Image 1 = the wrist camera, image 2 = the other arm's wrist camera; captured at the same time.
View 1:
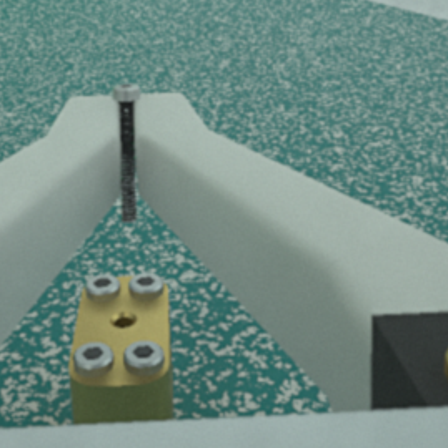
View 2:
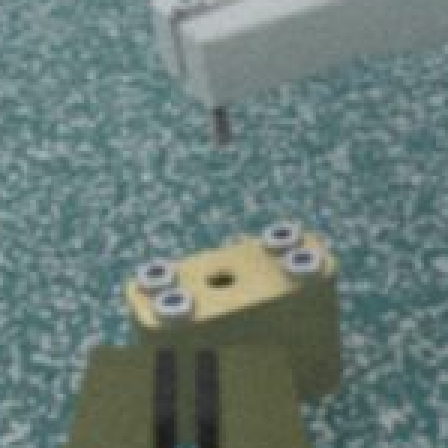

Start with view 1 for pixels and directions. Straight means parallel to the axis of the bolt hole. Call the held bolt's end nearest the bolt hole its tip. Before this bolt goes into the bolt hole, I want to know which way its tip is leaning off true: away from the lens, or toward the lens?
Toward the lens
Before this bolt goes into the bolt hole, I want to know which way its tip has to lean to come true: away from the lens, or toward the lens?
Away from the lens
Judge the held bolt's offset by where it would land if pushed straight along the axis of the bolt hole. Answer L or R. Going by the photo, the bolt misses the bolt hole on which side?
R
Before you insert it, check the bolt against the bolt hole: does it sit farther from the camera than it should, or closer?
Closer
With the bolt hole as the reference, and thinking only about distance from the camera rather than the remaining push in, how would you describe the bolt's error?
Closer to the camera than the target
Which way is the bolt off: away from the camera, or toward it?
toward
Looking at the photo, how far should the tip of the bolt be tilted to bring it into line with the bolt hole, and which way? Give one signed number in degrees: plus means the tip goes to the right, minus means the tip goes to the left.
2°
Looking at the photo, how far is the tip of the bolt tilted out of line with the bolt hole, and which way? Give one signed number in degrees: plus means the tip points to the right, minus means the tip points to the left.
-2°
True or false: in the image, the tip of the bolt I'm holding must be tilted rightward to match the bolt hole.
True
